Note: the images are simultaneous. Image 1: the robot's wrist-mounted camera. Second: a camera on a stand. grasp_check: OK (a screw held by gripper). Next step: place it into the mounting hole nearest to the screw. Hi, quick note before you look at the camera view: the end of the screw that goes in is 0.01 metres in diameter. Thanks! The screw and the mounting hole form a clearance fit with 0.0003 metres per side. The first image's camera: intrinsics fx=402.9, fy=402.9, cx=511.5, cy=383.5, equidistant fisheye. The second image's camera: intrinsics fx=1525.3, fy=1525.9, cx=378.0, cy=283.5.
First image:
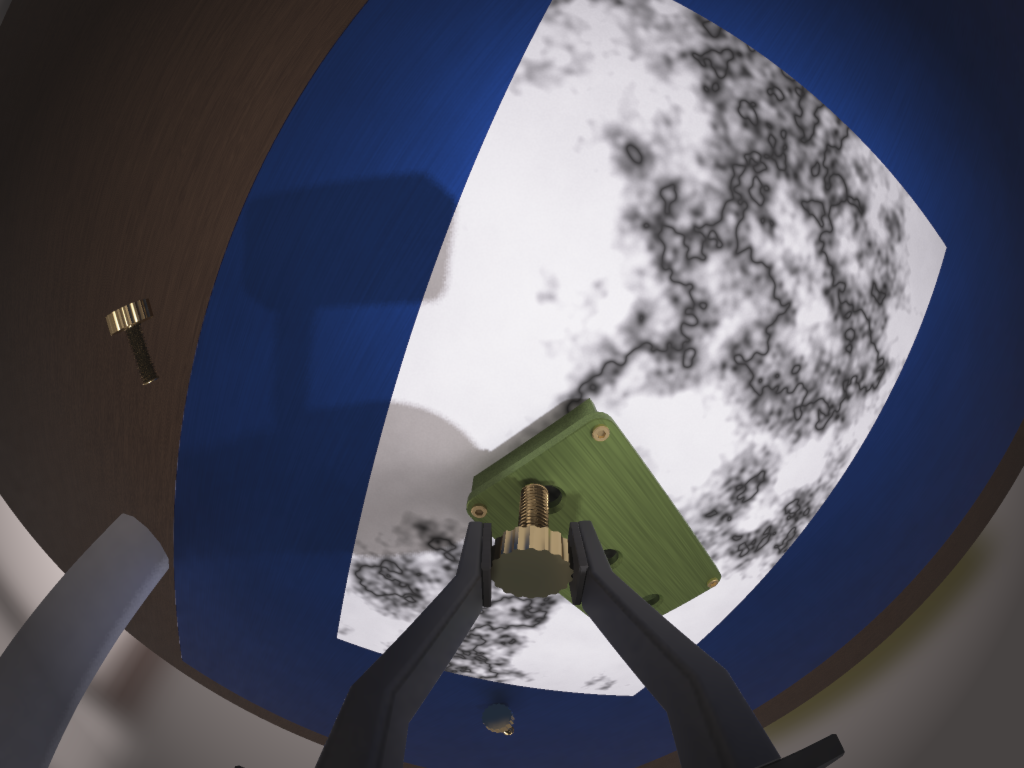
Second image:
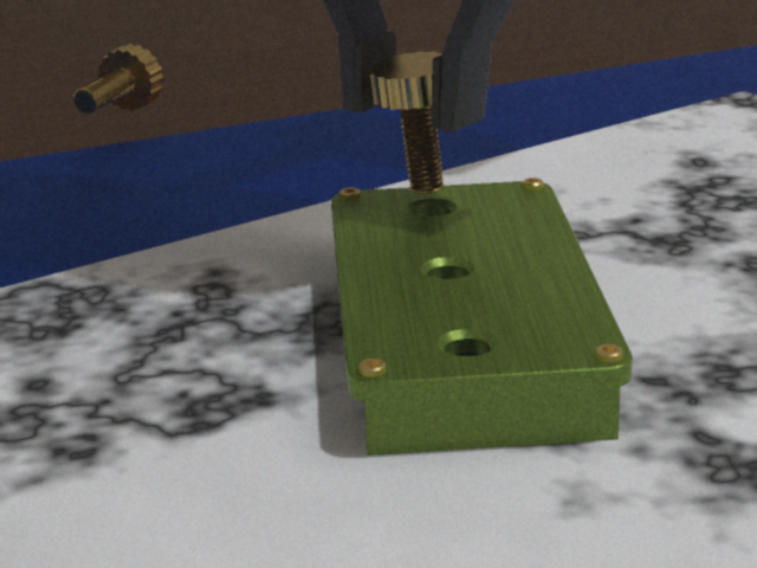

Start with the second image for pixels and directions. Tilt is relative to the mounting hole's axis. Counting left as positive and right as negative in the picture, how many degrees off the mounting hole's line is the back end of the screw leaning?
5°
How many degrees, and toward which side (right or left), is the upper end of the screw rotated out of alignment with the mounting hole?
5° to the left
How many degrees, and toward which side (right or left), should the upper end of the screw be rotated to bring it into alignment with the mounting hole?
5° to the right
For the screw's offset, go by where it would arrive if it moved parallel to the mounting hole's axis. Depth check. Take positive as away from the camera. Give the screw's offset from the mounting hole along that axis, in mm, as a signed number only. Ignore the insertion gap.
+7.4
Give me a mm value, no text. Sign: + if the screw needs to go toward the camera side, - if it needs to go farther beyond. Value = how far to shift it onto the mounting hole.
7.4
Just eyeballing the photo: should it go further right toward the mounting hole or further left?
It should go further right.
